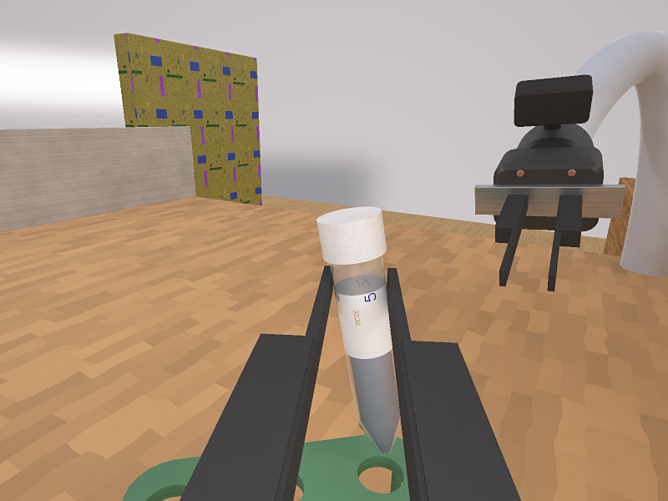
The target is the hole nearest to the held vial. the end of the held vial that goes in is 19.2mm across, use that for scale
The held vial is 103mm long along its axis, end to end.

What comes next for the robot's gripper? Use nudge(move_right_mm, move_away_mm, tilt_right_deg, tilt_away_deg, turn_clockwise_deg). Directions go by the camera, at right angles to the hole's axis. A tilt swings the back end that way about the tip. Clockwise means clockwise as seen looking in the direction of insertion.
nudge(-1.5, -2.2, 10, 1, 0)

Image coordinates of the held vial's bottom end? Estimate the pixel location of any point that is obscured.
(385, 451)

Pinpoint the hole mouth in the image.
(380, 473)

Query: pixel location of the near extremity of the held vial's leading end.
(385, 455)

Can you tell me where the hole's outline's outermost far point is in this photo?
(381, 456)

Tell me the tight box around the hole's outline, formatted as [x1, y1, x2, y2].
[357, 456, 403, 493]

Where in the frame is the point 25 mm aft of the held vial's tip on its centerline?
(377, 401)

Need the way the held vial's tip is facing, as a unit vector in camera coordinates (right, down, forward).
[0.16, 0.94, 0.30]

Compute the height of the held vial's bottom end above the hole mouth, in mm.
10.2

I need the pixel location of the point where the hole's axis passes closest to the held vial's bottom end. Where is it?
(381, 454)

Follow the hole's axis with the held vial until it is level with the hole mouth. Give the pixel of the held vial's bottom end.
(384, 470)
